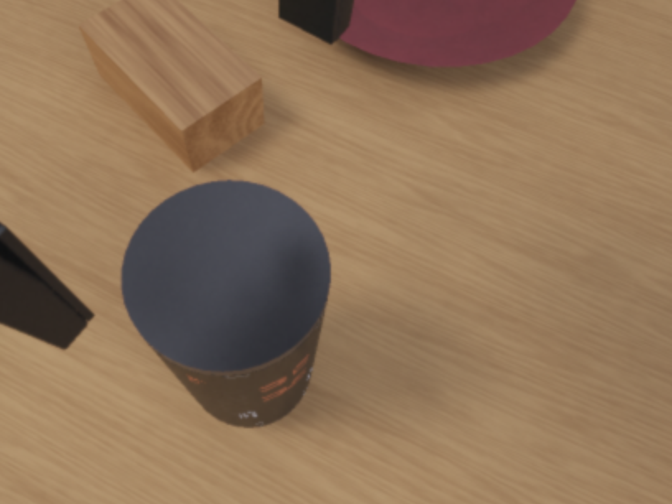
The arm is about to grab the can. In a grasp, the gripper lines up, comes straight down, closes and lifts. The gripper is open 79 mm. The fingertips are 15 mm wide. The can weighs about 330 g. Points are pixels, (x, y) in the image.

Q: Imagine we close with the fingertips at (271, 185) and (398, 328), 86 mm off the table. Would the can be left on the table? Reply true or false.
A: true
